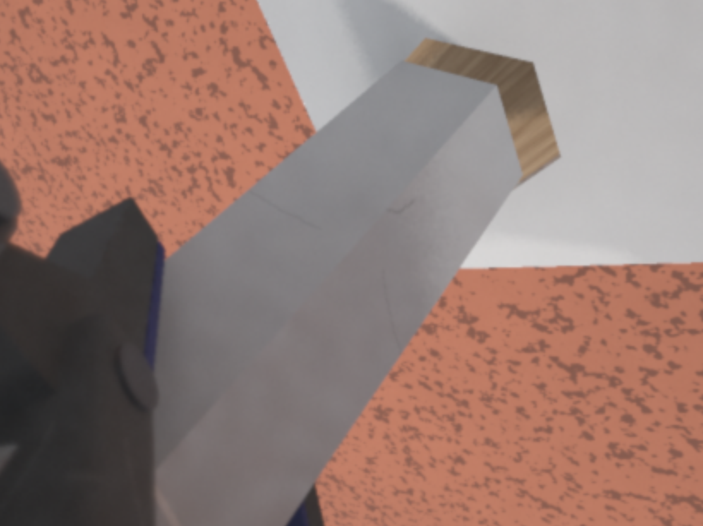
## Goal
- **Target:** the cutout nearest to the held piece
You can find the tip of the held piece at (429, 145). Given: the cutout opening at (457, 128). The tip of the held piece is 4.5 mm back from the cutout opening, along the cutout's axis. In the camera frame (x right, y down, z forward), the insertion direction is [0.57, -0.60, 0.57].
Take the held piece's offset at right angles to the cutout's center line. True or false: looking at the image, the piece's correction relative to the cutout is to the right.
True
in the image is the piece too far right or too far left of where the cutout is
too far left
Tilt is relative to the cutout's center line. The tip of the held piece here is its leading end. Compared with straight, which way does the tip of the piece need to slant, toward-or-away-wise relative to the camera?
Toward the camera
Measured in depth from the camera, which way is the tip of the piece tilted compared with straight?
Away from the camera
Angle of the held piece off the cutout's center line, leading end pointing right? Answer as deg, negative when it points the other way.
3
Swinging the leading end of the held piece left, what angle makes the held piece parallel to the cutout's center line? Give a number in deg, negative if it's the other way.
3
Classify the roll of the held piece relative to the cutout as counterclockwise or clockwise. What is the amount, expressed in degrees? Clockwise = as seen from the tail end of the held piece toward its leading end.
0°
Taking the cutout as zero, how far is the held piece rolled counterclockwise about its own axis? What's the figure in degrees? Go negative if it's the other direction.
0
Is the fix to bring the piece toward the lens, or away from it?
Toward the lens, 3 mm.
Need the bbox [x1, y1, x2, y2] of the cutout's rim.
[370, 40, 557, 204]
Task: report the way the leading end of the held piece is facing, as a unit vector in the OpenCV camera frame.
[0.60, -0.53, 0.60]
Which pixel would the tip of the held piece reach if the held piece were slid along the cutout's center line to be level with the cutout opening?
(439, 133)
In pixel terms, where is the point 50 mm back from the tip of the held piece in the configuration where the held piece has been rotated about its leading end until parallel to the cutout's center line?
(290, 335)
